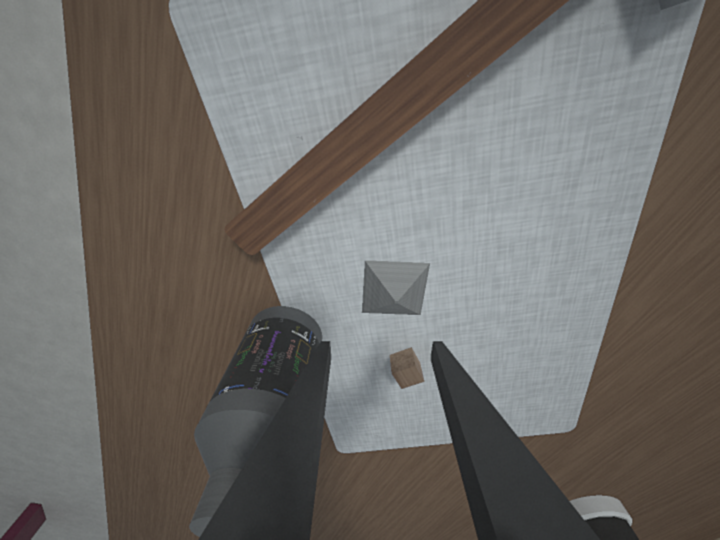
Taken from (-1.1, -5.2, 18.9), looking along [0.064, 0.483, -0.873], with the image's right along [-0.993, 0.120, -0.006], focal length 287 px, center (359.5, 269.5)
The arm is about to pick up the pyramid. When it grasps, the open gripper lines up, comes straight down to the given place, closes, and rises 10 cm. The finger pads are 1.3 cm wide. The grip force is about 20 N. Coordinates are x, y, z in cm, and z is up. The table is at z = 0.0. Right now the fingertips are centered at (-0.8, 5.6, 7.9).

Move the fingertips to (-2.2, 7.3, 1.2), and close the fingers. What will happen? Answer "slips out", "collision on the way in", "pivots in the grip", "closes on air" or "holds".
slips out

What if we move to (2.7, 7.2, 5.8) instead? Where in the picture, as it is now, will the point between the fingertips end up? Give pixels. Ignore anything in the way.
(324, 347)

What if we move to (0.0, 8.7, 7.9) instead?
(371, 390)

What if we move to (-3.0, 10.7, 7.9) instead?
(424, 408)

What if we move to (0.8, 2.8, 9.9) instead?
(338, 336)
